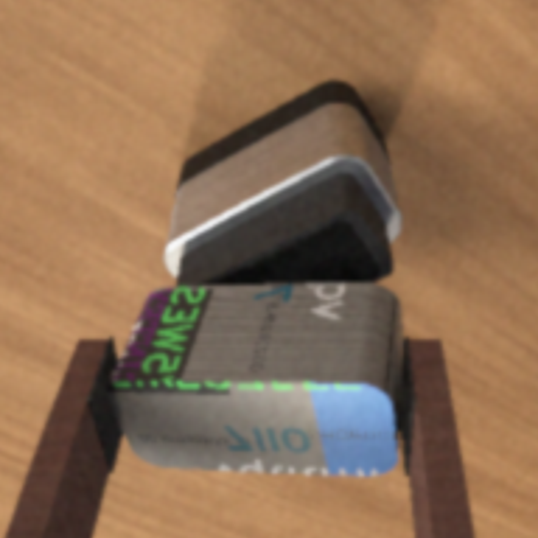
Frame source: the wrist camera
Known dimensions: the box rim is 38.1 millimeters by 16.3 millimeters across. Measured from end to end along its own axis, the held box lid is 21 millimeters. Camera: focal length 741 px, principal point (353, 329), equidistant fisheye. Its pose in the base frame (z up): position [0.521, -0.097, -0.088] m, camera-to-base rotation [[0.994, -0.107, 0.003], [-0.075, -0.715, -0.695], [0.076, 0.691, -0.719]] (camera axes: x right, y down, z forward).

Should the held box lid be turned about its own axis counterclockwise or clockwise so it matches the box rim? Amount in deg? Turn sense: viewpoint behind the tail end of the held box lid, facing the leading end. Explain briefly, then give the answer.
Across its leading end, its midline runs from (156, 333) to (403, 331)
Matched to the box rim, that would run from (177, 365) to (390, 293)
So it's rolled about 22° clockwise
Final answer: Counterclockwise, 22°

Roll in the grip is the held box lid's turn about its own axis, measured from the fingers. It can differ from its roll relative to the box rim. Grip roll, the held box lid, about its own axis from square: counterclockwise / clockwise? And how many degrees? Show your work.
Across its leading end, its midline runs from (156, 333) to (403, 331)
Square in the fingers, that would run from (153, 321) to (403, 343)
So it's rolled about 7° counterclockwise
Final answer: Counterclockwise, 7°

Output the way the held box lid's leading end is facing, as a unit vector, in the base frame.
[0.18, -0.02, -0.98]

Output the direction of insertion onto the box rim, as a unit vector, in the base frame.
[0.00, 0.00, -1.00]

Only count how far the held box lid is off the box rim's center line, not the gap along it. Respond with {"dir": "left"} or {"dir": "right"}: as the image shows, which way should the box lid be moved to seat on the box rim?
{"dir": "right"}

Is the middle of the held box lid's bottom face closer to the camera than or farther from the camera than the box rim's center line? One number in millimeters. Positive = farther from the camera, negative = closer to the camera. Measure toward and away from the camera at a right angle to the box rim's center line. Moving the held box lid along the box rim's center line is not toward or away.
1.8

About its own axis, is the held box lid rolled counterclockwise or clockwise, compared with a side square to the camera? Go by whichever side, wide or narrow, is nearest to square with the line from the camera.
Counterclockwise

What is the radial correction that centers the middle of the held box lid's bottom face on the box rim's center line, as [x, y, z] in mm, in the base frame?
[1.4, 1.6, 0.0]
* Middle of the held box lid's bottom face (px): (274, 332)
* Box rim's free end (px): (281, 286)
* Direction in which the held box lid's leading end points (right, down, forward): [0.11, -0.69, 0.72]
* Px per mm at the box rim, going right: 5.7
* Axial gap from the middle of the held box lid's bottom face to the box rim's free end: 9.8 mm
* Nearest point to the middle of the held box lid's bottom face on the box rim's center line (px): (281, 324)
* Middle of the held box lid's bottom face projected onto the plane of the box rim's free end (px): (275, 293)
